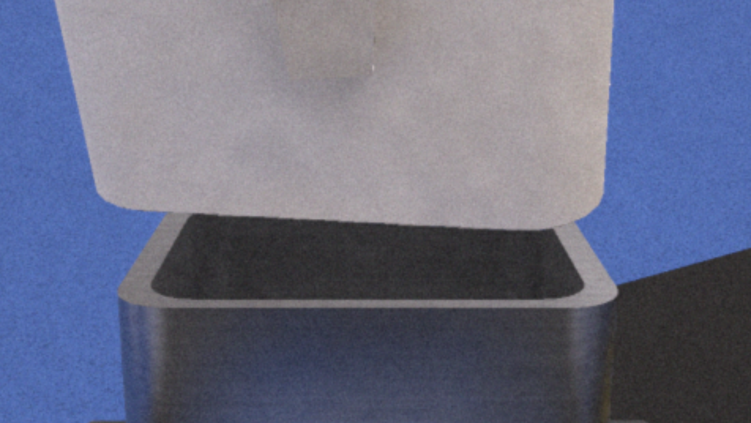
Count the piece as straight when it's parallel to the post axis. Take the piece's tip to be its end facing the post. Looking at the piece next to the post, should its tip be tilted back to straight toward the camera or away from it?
Its tip should be tilted back toward the camera.

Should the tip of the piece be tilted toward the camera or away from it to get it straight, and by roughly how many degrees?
Toward the camera, 15.3°

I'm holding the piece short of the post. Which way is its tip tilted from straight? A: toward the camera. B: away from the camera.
B

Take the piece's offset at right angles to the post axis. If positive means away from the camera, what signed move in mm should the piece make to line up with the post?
-8 mm

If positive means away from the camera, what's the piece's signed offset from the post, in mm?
+8 mm

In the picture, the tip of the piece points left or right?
right

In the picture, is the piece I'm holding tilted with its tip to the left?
No

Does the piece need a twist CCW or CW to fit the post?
It needs a 12.2° twist CCW.
